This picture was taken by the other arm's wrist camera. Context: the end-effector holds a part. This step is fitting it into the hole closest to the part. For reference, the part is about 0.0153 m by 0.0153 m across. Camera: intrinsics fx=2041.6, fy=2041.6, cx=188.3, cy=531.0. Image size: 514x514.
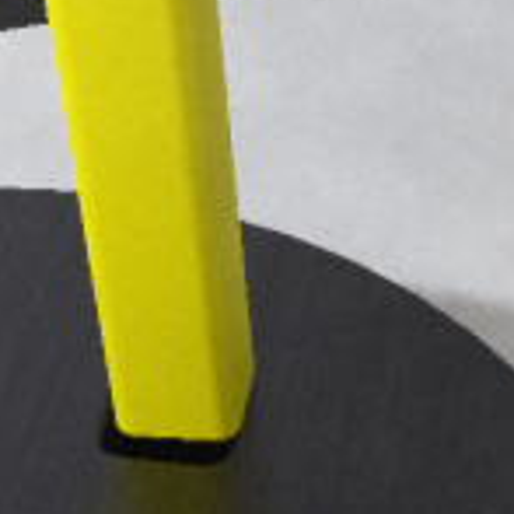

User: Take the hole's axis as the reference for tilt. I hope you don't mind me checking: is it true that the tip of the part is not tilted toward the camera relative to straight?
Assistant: Yes
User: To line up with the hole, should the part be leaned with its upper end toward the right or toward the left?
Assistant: Its upper end should be leaned toward the right.
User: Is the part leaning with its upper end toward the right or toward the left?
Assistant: Its upper end is leaning toward the left.
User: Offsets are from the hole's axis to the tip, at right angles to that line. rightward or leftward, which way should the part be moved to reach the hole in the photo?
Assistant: leftward
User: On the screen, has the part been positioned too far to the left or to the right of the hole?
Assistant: It has been positioned too far to the right.
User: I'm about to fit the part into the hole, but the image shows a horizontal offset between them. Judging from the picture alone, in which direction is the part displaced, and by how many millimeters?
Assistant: Right, 1.7 mm.
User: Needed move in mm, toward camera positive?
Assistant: 2.9 mm
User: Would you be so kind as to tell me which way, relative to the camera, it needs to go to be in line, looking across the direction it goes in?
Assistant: Toward the camera
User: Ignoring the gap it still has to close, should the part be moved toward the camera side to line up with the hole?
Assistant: Yes
